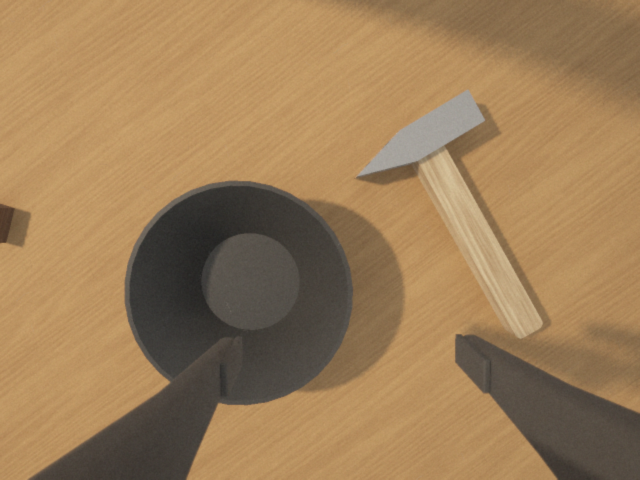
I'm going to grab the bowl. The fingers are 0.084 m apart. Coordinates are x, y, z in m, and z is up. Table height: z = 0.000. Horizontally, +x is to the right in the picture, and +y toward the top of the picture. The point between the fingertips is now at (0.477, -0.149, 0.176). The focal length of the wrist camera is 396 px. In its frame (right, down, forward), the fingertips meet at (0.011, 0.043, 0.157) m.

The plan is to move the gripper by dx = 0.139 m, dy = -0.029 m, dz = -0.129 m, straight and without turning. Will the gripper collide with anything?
No
